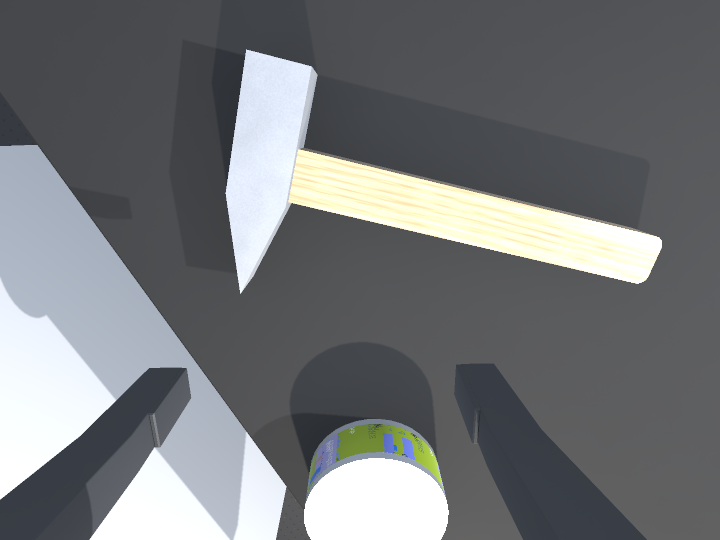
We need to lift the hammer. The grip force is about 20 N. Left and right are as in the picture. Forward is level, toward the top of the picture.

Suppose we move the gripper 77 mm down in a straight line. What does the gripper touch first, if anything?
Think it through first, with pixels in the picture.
Path of the gripper's tip: (322, 381) to (335, 290)
Height above the table: 122 mm to 45 mm
Nothing is in the way.
Answer: Nothing
